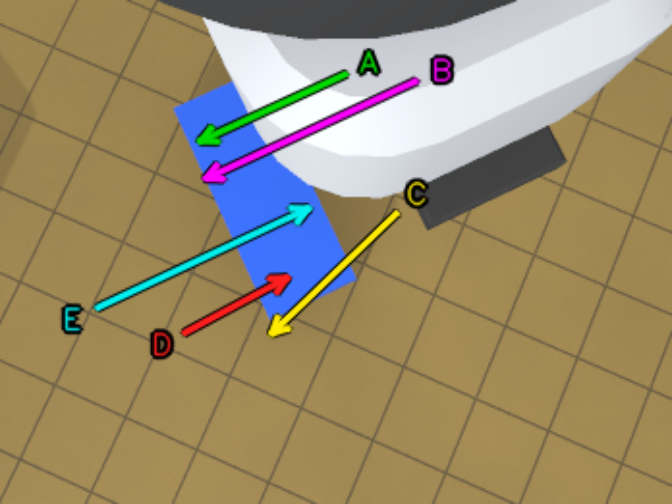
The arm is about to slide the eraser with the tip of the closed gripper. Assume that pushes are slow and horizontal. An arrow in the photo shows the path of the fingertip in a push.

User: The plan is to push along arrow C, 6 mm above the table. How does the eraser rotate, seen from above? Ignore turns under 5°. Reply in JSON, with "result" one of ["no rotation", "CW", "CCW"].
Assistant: {"result": "CW"}
